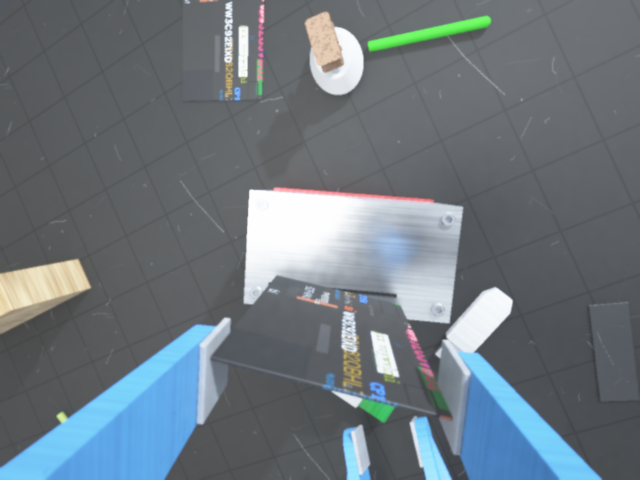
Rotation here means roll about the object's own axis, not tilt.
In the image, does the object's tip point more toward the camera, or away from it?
Away

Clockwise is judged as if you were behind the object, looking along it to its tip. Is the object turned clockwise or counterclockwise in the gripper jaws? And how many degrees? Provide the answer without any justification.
Clockwise, 8.4°
